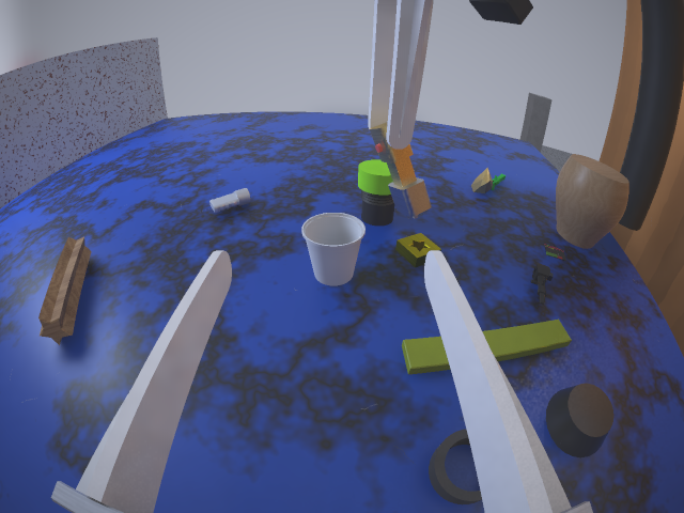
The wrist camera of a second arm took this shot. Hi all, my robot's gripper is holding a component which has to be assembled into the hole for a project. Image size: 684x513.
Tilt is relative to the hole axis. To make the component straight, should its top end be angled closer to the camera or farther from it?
It should be angled closer to the camera.
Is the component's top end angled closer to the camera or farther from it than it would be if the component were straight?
It's angled farther from the camera.
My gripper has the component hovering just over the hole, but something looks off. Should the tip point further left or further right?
Further left.
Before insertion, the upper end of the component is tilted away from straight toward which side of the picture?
Left
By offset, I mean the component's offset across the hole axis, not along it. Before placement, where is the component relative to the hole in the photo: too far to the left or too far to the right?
It's too far to the left.
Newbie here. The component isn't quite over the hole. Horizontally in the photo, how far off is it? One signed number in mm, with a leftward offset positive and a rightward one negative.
+6.7 mm
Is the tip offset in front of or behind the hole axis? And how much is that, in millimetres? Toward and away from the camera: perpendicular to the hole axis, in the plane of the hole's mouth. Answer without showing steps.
behind, 0.3 mm
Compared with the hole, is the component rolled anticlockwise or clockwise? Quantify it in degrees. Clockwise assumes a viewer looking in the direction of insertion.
Hard to tell from this view: somewhere between 33° clockwise and 4° clockwise. A closer look or another angle would help.
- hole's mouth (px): (419, 244)
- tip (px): (415, 215)
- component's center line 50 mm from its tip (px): (396, 157)
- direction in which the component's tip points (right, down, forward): [0.37, 0.82, 0.44]
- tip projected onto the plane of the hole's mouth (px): (411, 242)
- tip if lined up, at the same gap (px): (424, 217)
